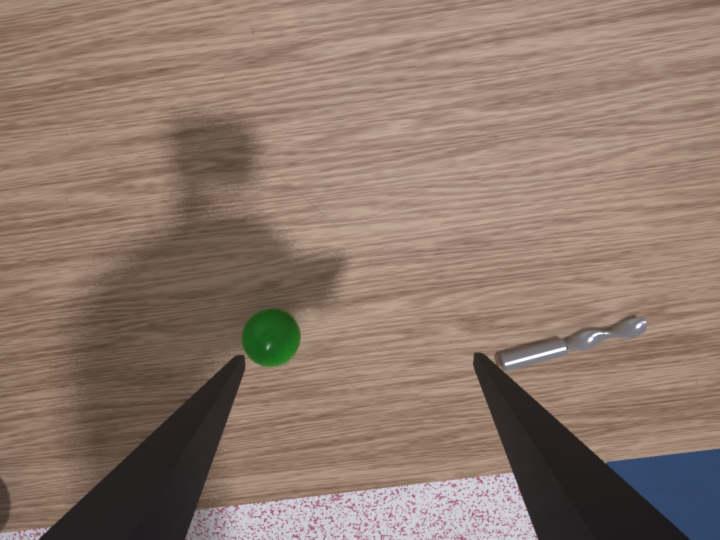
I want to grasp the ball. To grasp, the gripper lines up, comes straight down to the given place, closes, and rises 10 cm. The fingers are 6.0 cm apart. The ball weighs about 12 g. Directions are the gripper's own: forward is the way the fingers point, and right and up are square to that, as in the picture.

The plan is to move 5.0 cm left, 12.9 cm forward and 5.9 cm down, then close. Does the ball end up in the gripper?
Yes

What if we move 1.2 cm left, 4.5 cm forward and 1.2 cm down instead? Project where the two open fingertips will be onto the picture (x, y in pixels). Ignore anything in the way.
(243, 328) and (408, 326)

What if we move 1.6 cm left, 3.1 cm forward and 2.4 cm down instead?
(224, 377) and (399, 375)

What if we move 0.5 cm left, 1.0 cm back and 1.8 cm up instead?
(203, 315) and (466, 313)

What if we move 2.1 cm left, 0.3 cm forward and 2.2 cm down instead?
(180, 425) and (392, 423)
